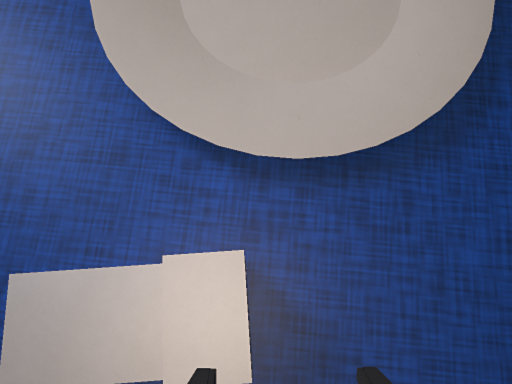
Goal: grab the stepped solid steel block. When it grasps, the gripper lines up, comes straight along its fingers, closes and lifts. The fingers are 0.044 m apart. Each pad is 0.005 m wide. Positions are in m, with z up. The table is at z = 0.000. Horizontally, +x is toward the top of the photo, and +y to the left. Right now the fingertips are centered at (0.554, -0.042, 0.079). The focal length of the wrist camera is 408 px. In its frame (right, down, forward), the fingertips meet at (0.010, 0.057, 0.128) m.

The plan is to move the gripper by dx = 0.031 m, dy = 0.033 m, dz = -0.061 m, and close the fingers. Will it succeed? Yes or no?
Yes

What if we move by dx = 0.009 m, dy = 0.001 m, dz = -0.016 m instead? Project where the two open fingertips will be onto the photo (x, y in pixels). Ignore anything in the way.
(217, 340) and (340, 340)

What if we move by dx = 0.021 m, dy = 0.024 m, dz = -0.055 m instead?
(177, 307) and (273, 306)
